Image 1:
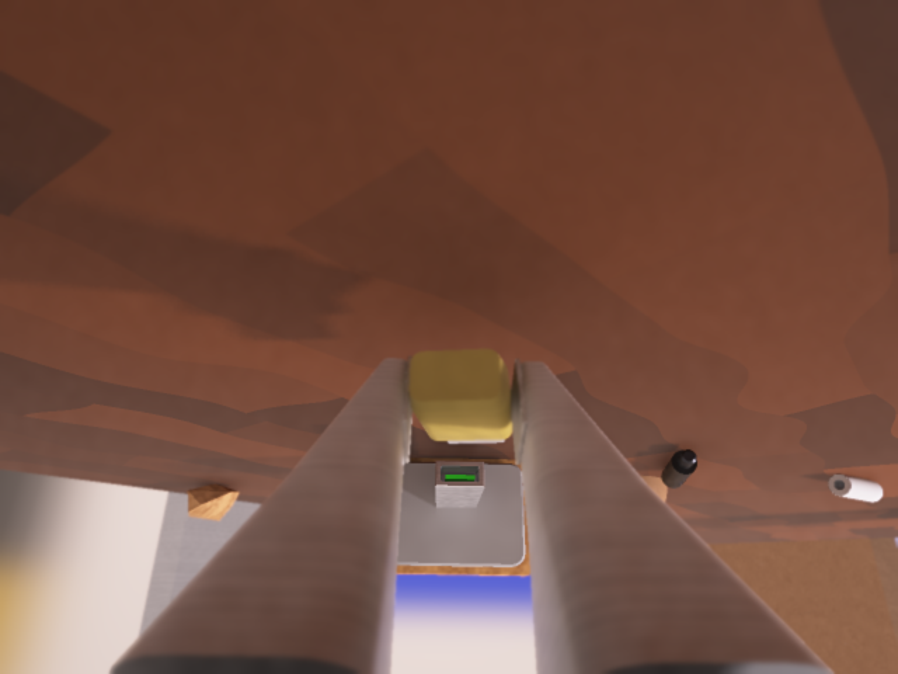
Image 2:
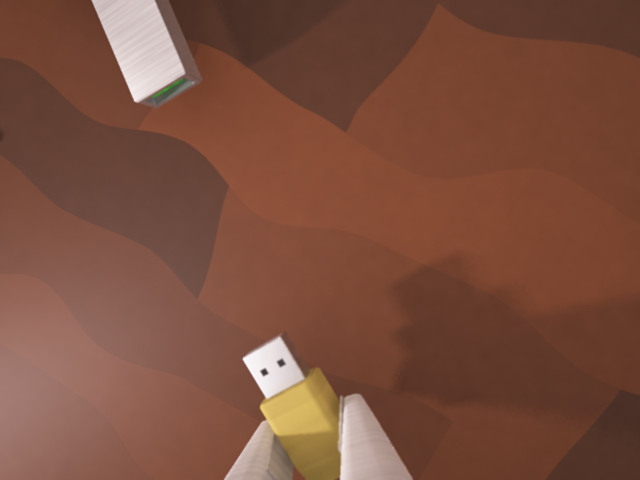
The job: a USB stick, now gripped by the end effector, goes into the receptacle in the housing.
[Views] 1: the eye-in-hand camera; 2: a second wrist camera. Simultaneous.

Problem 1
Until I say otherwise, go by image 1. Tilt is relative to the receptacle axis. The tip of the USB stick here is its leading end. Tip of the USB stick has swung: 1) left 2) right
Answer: 2
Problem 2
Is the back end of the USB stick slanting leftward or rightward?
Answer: It slants leftward.
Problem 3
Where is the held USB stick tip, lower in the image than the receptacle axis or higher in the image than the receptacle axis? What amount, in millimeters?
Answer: 4.2 mm lower
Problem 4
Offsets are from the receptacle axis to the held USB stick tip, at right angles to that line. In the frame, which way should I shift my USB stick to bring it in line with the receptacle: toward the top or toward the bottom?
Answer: top
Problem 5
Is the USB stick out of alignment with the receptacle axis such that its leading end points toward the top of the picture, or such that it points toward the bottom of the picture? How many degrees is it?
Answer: 0.5 degrees down
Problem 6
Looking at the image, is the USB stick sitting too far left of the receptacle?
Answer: No
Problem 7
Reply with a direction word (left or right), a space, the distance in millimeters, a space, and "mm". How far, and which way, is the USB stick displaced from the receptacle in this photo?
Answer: right 1.2 mm
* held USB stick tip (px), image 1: [476, 432]
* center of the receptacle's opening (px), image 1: [460, 473]
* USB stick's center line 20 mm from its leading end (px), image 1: [465, 404]
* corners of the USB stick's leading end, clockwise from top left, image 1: [448, 423], [503, 422], [504, 442], [448, 443]
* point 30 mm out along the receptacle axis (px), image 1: [463, 453]
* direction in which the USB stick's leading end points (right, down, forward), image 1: [0.14, 0.41, 0.90]
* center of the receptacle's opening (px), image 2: [169, 92]
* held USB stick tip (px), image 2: [264, 344]
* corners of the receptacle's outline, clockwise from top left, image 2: [144, 101], [183, 77], [194, 83], [157, 105]
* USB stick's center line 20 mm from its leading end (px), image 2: [305, 413]
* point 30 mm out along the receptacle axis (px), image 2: [215, 198]
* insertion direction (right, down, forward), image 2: [-0.39, -0.92, 0.00]
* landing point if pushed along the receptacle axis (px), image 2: [156, 90]
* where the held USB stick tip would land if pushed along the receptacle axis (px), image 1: [463, 486]
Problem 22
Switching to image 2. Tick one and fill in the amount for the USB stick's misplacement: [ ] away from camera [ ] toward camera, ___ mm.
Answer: Toward camera, 3.1 mm
